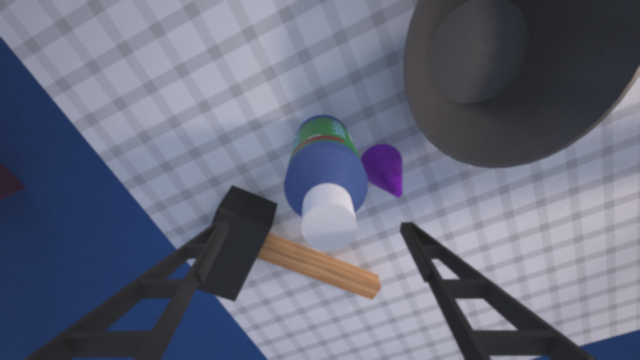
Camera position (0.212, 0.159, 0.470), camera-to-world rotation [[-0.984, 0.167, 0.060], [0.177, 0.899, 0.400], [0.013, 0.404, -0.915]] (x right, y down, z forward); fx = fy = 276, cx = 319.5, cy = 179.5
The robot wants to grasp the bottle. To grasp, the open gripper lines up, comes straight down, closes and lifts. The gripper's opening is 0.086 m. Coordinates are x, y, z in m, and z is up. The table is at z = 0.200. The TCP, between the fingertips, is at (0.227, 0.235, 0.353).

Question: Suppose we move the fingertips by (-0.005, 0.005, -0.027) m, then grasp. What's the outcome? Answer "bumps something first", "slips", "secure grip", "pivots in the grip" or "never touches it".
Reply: secure grip

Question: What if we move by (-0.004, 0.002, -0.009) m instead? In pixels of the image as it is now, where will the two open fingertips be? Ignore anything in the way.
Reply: (242, 217) and (403, 218)

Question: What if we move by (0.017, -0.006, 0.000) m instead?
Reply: (191, 220) and (364, 221)

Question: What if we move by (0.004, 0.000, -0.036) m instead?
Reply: (239, 194) and (378, 195)

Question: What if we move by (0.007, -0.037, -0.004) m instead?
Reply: (191, 155) and (376, 157)

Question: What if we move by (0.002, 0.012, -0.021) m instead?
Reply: (242, 224) and (387, 224)

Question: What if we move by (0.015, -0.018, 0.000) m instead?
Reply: (187, 199) and (366, 200)

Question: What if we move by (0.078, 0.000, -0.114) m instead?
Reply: (182, 168) and (278, 169)

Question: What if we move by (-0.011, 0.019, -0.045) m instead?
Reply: (271, 209) and (398, 210)
